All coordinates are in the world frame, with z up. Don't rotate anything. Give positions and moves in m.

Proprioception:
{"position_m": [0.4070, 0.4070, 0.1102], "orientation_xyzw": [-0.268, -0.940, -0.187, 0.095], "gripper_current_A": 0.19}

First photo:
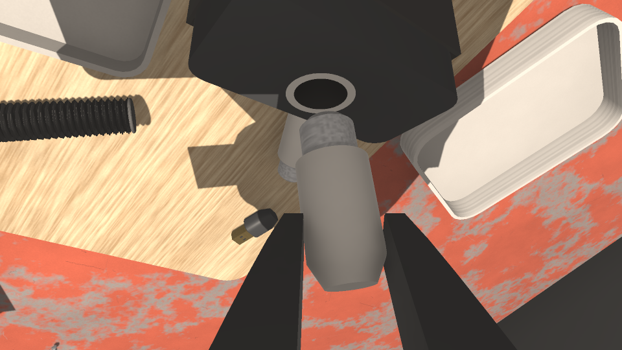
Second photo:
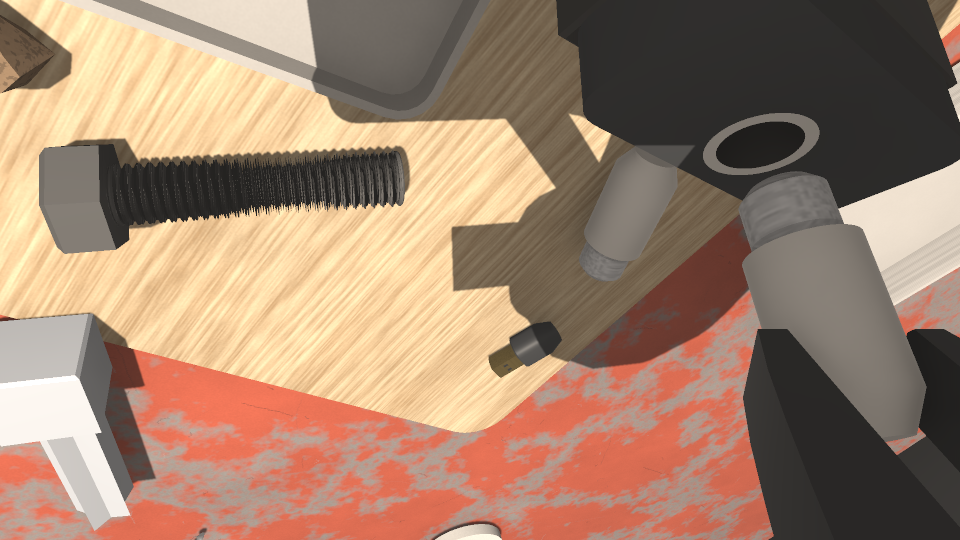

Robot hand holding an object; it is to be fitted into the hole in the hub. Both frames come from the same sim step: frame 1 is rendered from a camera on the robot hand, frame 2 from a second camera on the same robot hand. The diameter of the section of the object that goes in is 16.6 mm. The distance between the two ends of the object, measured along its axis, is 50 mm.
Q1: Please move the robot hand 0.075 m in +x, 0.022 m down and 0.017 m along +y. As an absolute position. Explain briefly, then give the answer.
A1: Now at [0.4070, 0.4070, 0.1102]
Move by [0.0750, 0.0170, -0.0220]
x: 0.4070 + 0.0750 = 0.4820
y: 0.4070 + 0.0170 = 0.4240
z: 0.1102 - 0.0220 = 0.0882
So: [0.4820, 0.4240, 0.0882]
